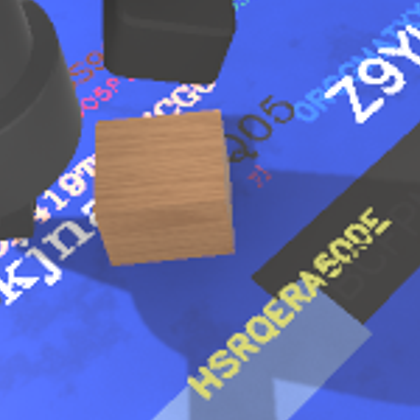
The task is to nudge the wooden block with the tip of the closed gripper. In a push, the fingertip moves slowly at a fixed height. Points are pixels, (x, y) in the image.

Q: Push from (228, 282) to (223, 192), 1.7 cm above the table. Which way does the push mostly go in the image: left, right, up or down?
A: up

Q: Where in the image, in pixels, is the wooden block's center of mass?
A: (165, 187)

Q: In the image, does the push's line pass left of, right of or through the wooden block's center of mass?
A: Right of it

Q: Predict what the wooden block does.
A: It slides, and turns counterclockwise by about 30° (seen from above).
